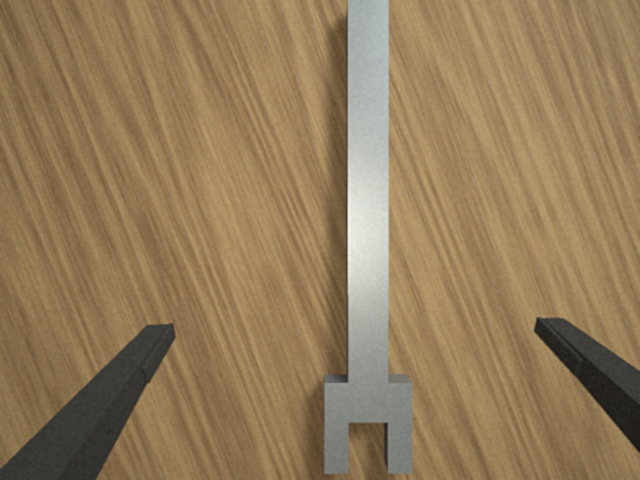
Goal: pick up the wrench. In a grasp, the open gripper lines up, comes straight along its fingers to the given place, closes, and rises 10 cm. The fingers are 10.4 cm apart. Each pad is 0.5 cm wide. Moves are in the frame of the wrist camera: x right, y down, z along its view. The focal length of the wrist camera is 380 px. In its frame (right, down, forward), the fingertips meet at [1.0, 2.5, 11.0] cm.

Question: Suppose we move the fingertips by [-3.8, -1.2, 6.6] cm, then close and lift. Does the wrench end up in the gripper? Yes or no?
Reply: No

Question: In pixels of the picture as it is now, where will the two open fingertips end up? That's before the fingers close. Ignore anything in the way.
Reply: [146, 270] and [371, 267]

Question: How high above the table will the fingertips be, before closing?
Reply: 0.7 cm
